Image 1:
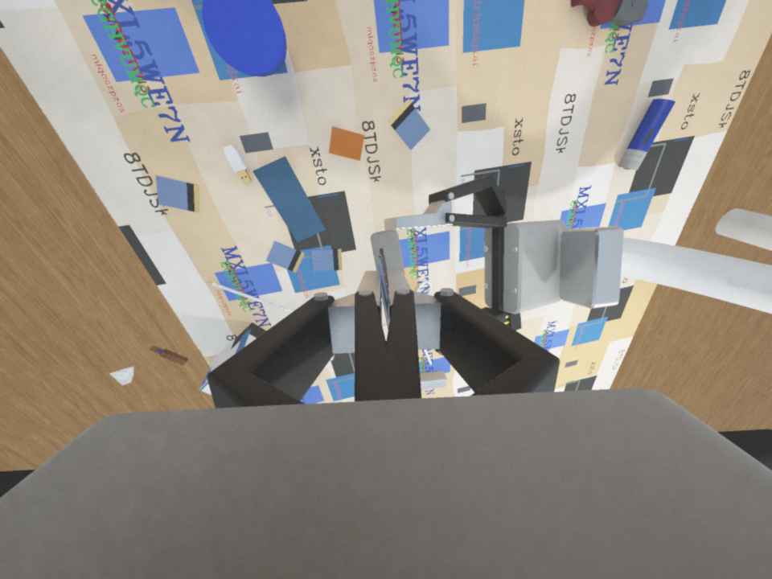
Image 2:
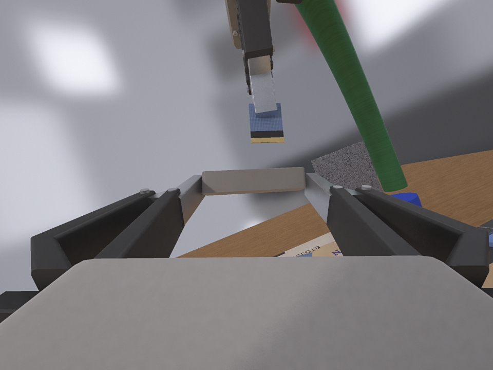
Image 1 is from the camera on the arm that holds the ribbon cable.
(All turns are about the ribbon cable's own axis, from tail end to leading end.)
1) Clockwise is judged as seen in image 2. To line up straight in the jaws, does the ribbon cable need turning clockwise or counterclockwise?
counterclockwise
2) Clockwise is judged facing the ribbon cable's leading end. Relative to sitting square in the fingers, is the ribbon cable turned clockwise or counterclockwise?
clockwise
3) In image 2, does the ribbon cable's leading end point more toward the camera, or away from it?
toward
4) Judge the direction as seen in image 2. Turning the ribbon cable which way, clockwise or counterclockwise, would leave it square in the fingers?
counterclockwise
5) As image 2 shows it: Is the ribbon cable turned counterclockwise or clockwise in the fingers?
clockwise
